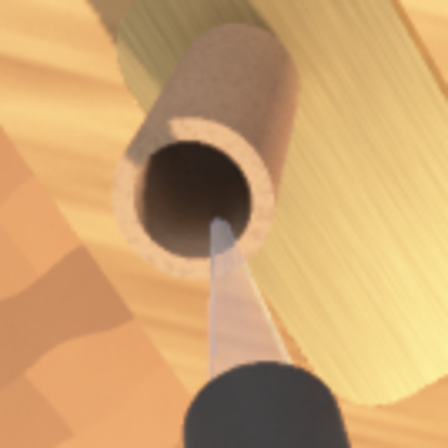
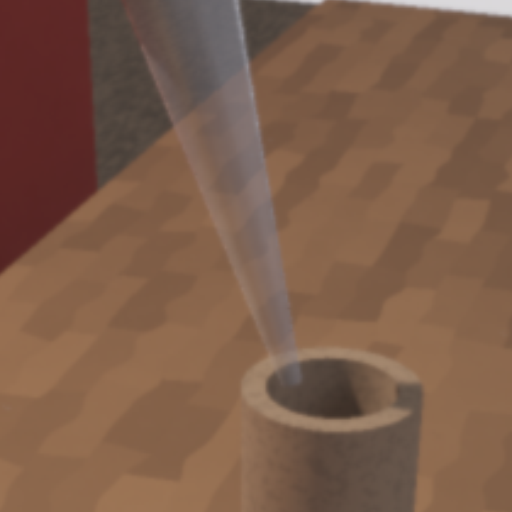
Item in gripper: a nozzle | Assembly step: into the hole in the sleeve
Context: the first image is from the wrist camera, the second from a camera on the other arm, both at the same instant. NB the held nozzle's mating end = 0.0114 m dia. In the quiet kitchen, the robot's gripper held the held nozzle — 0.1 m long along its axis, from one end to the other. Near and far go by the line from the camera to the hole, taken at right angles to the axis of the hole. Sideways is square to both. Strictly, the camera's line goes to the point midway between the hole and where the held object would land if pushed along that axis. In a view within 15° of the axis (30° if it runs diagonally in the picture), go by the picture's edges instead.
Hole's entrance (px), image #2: (332, 387)
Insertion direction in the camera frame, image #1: [-0.03, -0.46, 0.89]
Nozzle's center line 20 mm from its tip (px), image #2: (241, 209)
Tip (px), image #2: (291, 382)
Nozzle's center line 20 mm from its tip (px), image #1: (236, 307)
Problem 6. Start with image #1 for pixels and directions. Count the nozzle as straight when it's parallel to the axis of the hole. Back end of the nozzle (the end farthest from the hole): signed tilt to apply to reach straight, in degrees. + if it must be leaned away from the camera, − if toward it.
-8°
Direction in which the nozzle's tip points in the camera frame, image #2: [0.25, 0.82, 0.52]
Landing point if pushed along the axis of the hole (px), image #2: (291, 385)
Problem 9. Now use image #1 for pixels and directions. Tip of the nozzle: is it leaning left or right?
Left.
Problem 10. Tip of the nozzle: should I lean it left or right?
Right.
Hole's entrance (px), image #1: (193, 200)
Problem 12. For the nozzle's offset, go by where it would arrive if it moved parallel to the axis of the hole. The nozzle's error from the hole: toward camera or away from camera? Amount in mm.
Away from camera, 1.8 mm.
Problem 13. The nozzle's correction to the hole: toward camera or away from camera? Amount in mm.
Toward camera, 1.8 mm.
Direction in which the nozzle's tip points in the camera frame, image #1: [-0.20, -0.64, 0.74]
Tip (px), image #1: (219, 227)
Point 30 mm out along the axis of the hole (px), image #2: (343, 115)
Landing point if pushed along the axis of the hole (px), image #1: (219, 226)
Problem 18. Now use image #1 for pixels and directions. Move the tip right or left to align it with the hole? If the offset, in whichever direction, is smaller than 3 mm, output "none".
Left
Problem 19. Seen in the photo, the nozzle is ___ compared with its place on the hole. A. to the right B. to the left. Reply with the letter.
A
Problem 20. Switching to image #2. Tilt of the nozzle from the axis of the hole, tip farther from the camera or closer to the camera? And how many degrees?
2° closer
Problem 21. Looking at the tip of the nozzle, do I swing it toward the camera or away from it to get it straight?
Away
